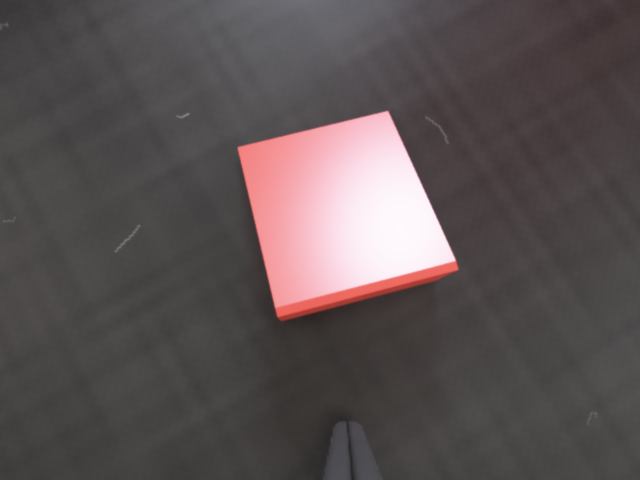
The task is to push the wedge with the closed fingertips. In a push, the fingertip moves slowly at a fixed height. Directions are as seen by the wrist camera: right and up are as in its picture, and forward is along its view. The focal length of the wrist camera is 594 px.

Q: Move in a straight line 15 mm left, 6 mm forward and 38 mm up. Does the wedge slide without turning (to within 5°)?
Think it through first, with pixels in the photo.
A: The push goes from (346, 430) to (282, 265).
In the photo, it goes mostly up.
The center of mass is at (343, 230).
The push's line passes left of the center of mass.
Pushing up, left of the center of mass, turns it clockwise.
Answer: No.
